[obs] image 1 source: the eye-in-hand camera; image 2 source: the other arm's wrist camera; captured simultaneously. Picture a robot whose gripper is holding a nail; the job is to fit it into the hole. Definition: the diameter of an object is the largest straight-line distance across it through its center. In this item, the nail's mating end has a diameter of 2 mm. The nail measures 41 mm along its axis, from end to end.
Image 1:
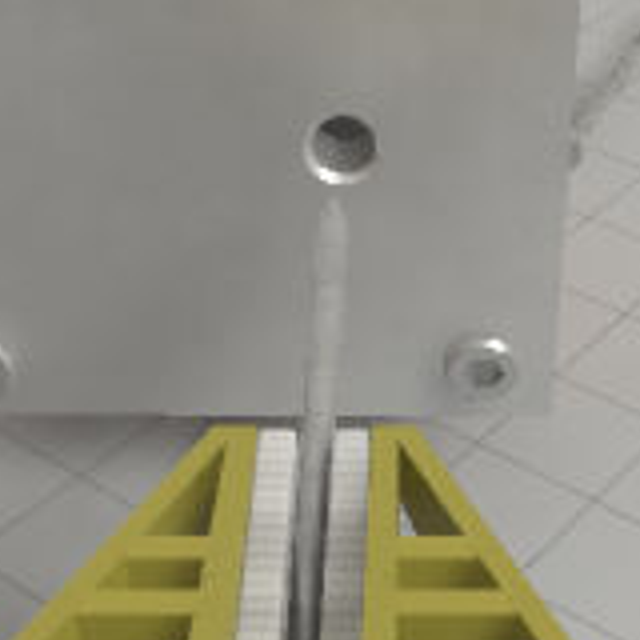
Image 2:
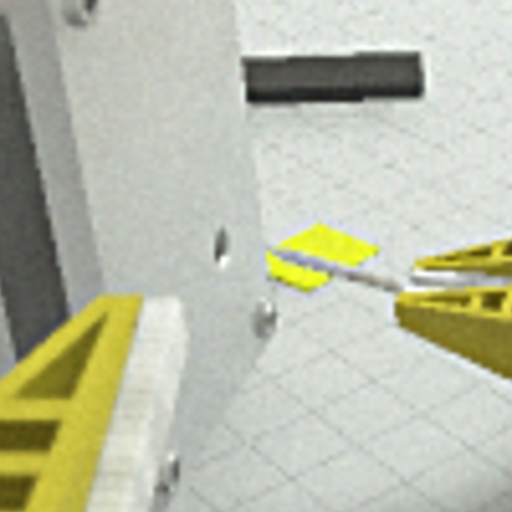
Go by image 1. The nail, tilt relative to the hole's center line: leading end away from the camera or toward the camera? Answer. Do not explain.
Toward

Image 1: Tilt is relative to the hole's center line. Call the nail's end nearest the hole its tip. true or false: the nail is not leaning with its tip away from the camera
true

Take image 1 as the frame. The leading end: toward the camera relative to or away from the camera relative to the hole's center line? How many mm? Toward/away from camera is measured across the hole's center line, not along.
Toward, 0.5 mm

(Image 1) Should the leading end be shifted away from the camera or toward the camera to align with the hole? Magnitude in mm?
Away, 0.5 mm
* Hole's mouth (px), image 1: (343, 149)
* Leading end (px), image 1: (334, 194)
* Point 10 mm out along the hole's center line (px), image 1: (337, 230)
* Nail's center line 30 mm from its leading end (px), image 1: (307, 590)
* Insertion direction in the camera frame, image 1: [0.00, -0.65, 0.76]
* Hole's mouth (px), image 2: (221, 248)
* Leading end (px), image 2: (265, 249)
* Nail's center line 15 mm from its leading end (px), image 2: (368, 278)
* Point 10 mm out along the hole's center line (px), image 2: (289, 253)
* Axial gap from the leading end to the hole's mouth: 6.7 mm
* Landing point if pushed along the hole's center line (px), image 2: (220, 245)
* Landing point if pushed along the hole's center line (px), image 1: (338, 142)
